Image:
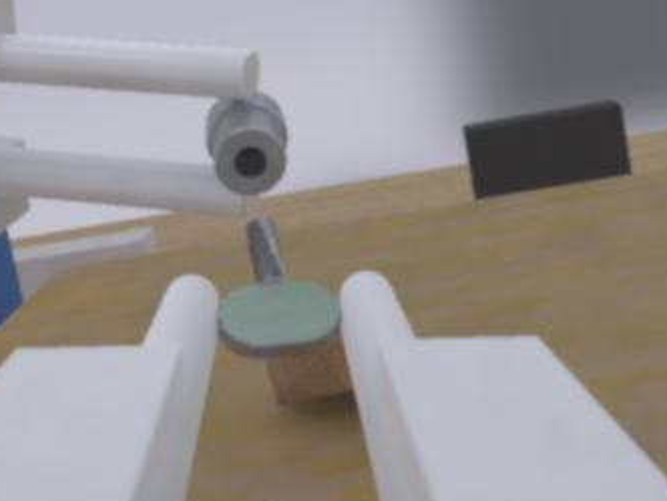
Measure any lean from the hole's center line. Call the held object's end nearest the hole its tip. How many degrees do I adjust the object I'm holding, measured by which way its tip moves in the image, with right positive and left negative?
2°
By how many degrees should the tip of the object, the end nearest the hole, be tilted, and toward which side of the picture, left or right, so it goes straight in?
2° to the right
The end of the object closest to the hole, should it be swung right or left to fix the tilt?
It should be swung right.
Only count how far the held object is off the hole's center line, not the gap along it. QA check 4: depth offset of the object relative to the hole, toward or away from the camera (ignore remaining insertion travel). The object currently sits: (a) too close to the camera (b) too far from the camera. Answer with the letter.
b
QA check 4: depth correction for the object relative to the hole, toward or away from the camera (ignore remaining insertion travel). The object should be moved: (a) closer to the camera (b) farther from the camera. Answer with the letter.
a
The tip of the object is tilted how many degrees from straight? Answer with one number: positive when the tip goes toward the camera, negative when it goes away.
+15°
